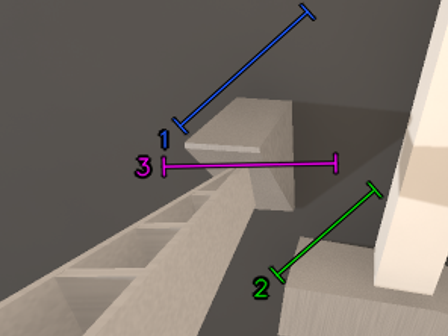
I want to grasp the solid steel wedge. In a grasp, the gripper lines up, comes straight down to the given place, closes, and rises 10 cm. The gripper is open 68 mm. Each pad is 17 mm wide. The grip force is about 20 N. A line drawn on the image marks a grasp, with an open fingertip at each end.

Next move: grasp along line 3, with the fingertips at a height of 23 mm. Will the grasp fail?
No.
